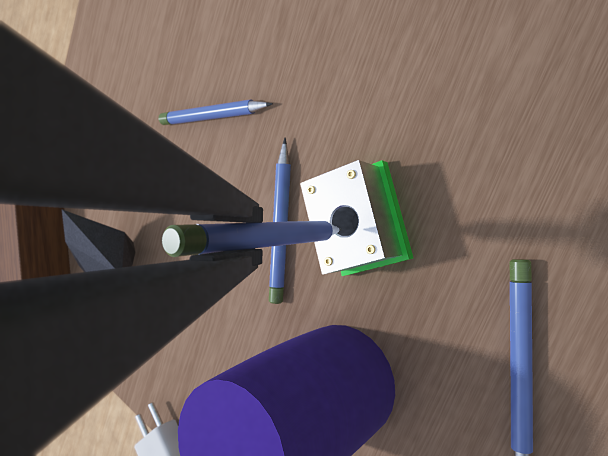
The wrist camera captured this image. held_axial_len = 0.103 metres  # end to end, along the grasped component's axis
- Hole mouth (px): x=344, y=221
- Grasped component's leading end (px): x=340, y=229
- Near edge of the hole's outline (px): x=357, y=221
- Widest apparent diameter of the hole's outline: 30 px
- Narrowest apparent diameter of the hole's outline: 26 px
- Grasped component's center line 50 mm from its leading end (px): x=280, y=233
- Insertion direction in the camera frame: [0.53, 0.01, 0.85]
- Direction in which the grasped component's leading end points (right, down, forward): [0.53, -0.03, 0.85]
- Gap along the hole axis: 8.5 mm
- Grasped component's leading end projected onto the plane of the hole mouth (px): x=348, y=229
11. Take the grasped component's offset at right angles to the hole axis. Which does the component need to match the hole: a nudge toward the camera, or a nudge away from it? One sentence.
It needs a nudge away from the camera.
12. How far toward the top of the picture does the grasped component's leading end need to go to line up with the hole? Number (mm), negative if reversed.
4.0
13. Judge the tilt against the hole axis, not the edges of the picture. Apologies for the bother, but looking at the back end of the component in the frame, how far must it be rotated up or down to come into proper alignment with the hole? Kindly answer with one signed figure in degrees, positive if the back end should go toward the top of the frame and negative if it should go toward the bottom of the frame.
+2°
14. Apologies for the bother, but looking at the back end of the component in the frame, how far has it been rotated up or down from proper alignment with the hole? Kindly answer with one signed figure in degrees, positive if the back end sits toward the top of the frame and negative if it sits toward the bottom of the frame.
-2°
